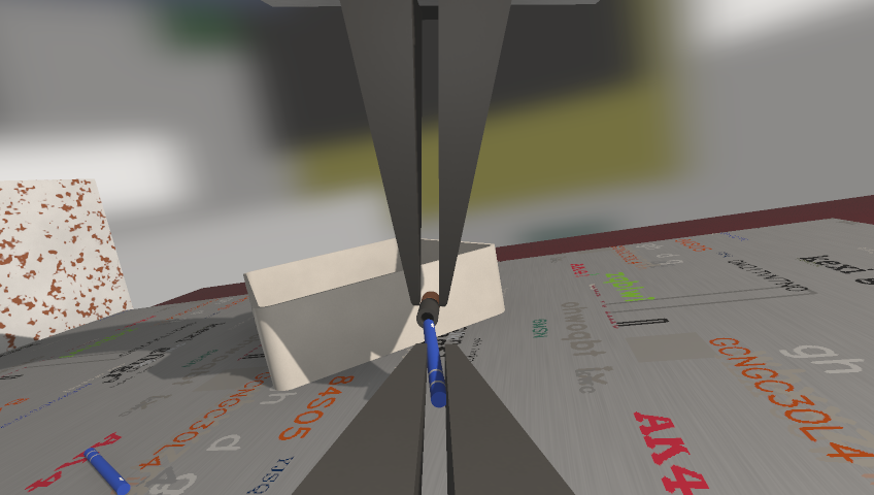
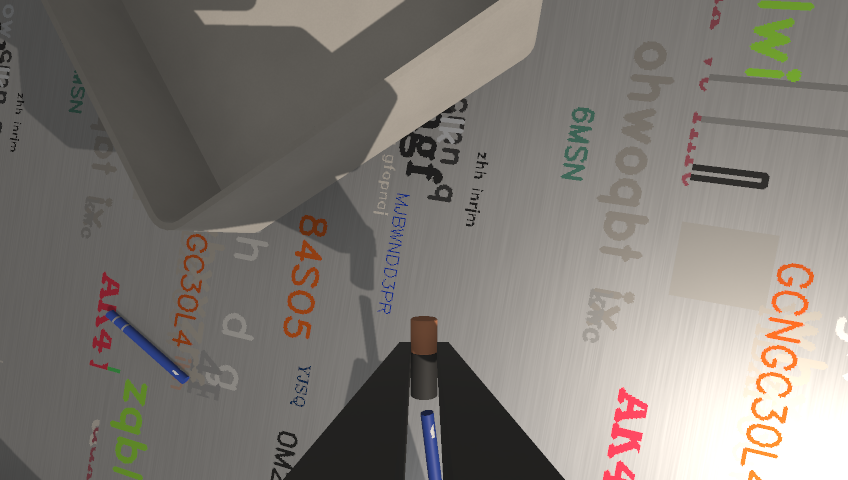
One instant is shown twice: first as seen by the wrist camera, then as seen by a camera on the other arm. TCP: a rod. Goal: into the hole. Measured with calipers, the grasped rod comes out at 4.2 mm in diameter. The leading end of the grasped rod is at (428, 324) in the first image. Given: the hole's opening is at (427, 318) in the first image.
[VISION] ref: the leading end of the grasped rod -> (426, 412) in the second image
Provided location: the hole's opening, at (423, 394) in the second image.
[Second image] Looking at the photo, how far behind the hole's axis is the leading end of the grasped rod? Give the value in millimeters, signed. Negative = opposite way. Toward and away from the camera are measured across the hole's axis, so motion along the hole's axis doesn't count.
+0.2

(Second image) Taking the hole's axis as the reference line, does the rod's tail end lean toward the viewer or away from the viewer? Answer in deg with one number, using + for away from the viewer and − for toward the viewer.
0

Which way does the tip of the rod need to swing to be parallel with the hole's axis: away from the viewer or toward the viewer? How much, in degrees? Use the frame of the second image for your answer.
0 degrees
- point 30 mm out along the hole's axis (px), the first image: (420, 351)
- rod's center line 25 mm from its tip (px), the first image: (432, 352)
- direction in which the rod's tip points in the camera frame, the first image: [-0.07, -0.16, 0.98]
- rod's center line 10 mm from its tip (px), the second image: (430, 444)
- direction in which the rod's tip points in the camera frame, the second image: [-0.12, -0.99, 0.00]
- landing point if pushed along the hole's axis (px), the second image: (426, 394)
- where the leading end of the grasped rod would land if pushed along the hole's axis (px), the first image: (429, 319)

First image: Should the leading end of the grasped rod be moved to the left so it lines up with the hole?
yes

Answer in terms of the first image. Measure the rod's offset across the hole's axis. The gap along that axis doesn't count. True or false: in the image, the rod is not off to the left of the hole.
True
